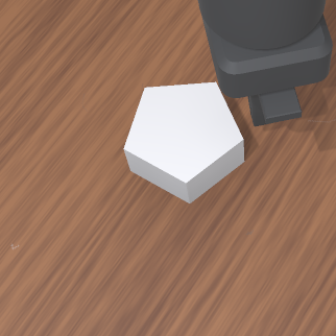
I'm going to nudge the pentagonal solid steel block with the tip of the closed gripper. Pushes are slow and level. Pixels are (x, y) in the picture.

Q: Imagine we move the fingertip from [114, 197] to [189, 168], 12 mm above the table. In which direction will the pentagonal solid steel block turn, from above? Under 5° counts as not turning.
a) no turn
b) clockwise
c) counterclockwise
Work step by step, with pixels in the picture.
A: In the picture, it goes mostly right.
The center of mass is at [184, 138].
The push's line passes below the center of mass.
Pushing right, below the center of mass, turns it counterclockwise.
Answer: c
